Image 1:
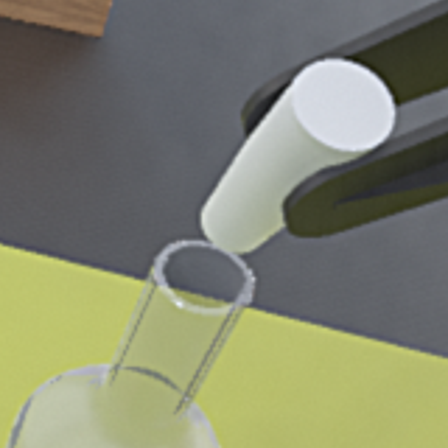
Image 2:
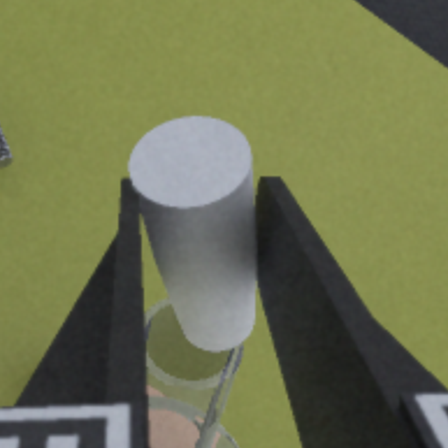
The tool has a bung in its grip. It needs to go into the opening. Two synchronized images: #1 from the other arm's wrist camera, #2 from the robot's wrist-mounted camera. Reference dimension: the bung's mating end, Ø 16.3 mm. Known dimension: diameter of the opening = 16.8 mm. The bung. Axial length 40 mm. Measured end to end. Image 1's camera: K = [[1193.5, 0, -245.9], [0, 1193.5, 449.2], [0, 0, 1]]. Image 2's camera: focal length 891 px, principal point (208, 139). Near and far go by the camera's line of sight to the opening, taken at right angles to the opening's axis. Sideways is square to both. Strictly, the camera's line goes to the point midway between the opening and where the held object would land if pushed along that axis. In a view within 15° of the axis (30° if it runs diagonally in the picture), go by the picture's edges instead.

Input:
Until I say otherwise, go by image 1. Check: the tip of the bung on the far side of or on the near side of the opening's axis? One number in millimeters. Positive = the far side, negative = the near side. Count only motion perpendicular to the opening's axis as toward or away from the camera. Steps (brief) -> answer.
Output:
Image 1: tip at (233, 223), opening at (204, 275)
Image 2: tip at (217, 318), opening at (189, 339)
Let g be the gap along the axis, d the offset away from image 1's camera, and s the offset to the right in image 1
s ≈ 0.4 mm
In image 1 it looks 11.2 mm out along the axis: 0.71 g + 0.7 d = 11.2
In image 2 it looks 3.8 mm across the axis (right is positive): 0.91 d - 0.4 s = 3.8
Solving: g = 11.5 mm, d = 4.4 mm
Answer: 4.4

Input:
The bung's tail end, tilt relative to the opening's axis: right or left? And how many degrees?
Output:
Right, 10°

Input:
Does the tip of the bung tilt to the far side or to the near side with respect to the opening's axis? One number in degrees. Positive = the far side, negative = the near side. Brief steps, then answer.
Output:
Tip at (233, 223)
30 mm back along its center line: (310, 139)
If it were straight, that would be at (293, 104)
The difference has a component of 22.0 px to the near side
At about 3.77 px/mm, that's 22.0 / 3.77 = 5.8 mm
Its tail end leans asin(5.8 / 30) = 11° that way, so its tip points to the far side
Answer: 11
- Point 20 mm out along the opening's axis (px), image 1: (239, 206)
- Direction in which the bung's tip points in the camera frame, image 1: [-0.07, 0.31, 0.95]
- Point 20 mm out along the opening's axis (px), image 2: (206, 273)
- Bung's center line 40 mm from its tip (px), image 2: (190, 162)
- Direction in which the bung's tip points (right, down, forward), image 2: [0.10, 0.69, 0.71]
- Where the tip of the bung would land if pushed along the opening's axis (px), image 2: (207, 354)
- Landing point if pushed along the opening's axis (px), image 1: (213, 263)
